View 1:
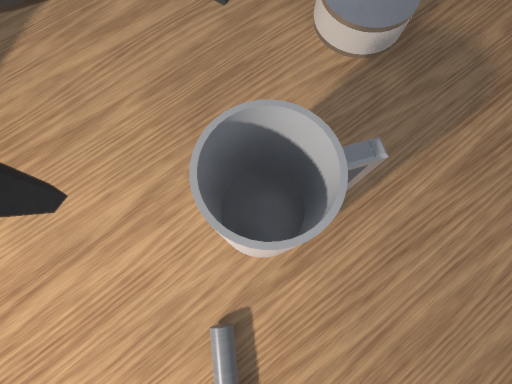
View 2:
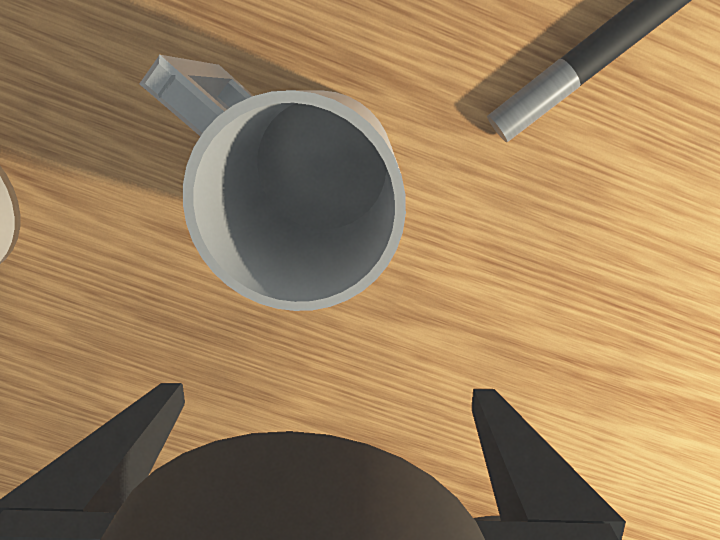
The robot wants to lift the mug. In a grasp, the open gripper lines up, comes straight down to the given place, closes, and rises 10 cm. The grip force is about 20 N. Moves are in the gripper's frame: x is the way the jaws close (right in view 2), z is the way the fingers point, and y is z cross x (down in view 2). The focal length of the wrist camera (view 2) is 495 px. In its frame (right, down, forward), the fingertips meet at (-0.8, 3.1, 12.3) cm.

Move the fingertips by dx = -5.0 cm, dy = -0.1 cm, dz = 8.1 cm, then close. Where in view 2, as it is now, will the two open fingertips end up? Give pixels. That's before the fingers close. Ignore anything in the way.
(133, 274) and (310, 277)

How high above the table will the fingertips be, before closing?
7.3 cm

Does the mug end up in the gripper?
No

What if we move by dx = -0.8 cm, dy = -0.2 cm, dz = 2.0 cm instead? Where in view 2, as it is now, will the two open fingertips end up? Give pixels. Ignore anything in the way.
(181, 345) and (432, 349)

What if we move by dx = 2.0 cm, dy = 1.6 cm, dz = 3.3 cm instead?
(287, 377) and (512, 381)

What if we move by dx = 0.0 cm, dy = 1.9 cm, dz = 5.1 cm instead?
(240, 356) and (440, 360)

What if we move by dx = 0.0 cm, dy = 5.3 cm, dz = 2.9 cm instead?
(231, 478) and (442, 482)

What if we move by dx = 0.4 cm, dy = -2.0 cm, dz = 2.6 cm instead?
(222, 280) and (474, 284)

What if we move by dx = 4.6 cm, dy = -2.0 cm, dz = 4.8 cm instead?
(368, 258) and (591, 261)
